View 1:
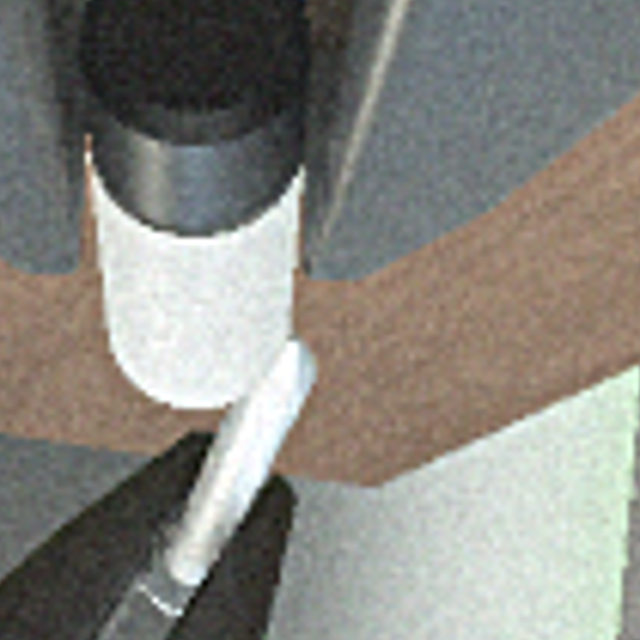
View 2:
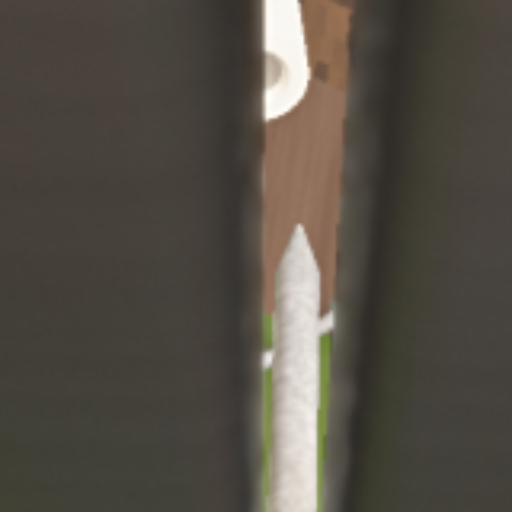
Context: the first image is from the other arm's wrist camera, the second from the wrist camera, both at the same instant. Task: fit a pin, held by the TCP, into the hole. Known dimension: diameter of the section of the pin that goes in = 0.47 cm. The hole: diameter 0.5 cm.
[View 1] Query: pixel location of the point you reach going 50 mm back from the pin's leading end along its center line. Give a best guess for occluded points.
(215, 508)

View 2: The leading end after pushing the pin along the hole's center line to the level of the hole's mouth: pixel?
(285, 131)

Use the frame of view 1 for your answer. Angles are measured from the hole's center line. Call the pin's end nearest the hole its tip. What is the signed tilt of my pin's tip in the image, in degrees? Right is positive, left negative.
6°

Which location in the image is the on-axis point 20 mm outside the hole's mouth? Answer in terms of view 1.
(200, 427)

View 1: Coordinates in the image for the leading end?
(295, 338)

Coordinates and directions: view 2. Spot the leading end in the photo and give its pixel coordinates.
(298, 226)

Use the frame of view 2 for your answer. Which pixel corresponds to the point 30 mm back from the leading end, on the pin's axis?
(293, 451)

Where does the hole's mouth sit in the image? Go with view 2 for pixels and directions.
(259, 78)

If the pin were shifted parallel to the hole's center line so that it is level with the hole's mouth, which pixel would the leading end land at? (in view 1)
(303, 254)

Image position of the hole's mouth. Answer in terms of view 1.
(198, 321)

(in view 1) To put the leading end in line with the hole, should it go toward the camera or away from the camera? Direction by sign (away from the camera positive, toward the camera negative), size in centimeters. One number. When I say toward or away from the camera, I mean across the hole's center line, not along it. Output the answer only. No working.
-0.46

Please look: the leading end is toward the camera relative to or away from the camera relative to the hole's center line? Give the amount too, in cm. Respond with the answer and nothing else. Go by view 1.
Away, 0.46 cm

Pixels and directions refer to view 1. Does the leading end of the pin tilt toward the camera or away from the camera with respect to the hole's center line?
Toward

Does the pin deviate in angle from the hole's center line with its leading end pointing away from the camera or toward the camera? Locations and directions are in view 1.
Toward

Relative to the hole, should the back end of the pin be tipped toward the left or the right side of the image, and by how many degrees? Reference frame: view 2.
Toward the right side, 7 degrees
